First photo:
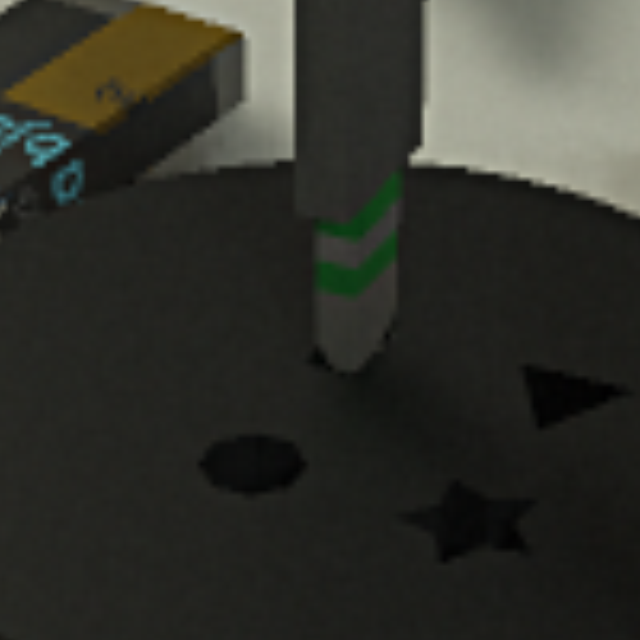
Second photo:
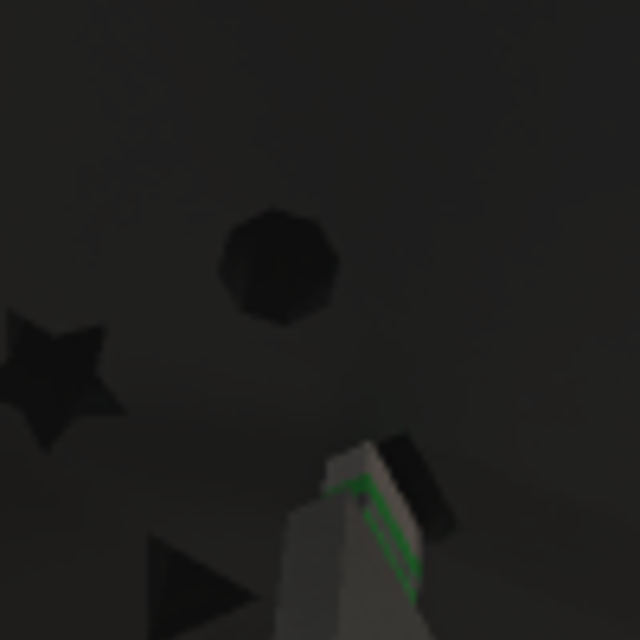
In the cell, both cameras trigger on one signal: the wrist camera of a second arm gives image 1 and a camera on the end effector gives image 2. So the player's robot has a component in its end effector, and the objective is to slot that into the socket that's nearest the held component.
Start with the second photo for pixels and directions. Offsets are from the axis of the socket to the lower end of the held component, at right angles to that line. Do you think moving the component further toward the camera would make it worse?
Yes
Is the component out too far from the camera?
No
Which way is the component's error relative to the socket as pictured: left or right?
Left
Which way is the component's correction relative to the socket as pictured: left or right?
Right
